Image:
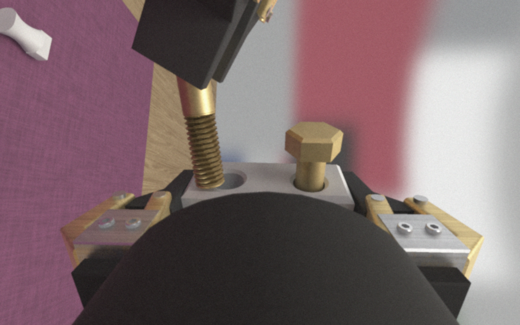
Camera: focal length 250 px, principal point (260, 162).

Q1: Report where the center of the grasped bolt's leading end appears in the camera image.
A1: (210, 183)
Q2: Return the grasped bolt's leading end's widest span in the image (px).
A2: 29 px
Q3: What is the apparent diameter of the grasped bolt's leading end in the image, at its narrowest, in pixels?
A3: 10 px
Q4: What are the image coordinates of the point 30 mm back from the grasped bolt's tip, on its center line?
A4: (198, 108)
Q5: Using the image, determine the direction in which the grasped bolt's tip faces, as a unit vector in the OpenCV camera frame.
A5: [0.08, 0.94, 0.32]
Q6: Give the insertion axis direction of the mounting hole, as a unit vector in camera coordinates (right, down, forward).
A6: [0.01, 0.87, 0.49]
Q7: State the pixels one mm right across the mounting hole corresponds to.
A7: 2.3
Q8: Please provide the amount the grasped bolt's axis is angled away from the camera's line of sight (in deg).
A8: 68°
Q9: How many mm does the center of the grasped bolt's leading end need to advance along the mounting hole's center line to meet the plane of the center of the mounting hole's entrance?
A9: 1.8 mm
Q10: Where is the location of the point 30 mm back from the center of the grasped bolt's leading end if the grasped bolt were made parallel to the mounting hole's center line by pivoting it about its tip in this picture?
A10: (201, 111)
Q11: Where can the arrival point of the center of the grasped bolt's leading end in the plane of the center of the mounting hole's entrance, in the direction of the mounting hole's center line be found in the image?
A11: (210, 187)
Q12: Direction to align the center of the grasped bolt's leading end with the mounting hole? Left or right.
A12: Right
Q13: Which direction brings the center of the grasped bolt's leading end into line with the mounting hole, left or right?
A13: Right
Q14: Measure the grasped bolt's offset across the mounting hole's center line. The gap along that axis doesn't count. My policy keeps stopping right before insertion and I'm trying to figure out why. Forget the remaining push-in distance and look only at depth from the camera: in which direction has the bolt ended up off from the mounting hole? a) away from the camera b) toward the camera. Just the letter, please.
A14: b
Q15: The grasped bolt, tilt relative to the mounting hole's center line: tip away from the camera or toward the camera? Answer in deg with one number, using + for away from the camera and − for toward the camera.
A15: -12
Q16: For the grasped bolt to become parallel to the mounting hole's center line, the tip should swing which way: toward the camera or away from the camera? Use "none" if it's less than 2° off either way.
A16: Away
